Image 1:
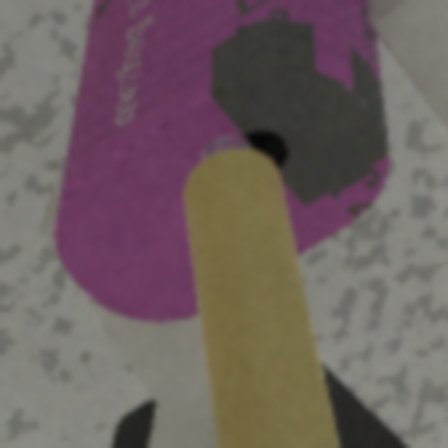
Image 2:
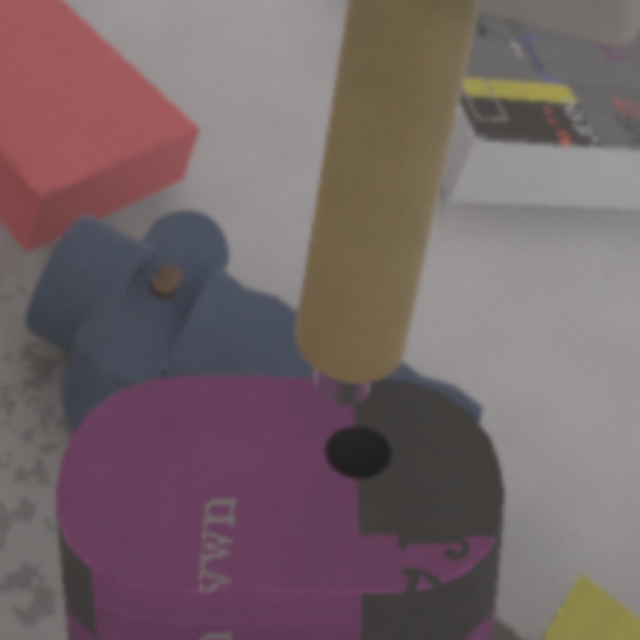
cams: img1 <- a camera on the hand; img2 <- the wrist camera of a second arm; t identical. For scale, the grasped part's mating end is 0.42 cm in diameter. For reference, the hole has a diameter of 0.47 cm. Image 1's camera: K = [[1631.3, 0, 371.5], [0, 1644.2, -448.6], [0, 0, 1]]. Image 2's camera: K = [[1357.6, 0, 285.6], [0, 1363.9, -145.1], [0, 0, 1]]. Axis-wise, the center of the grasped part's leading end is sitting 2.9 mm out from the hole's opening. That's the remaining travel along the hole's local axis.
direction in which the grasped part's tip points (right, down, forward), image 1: [-0.20, -0.30, 0.94]
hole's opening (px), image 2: [358, 451]
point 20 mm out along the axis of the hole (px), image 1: [261, 329]
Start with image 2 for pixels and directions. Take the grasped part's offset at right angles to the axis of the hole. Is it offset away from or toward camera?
Away
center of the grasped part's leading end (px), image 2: [341, 382]
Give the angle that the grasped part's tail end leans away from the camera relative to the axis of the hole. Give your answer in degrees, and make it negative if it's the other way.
-4
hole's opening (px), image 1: [261, 152]
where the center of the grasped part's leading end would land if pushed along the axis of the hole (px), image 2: [341, 413]
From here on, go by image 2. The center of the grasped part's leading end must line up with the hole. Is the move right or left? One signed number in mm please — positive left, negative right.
-1.3
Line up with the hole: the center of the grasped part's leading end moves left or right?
right
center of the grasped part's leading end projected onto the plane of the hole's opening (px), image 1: [227, 131]
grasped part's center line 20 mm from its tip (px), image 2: [382, 167]
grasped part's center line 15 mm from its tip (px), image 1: [248, 282]
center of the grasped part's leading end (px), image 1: [226, 154]
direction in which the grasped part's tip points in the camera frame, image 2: [-0.11, 0.88, 0.46]
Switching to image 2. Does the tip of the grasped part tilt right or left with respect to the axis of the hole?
left
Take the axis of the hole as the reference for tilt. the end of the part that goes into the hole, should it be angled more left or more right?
right
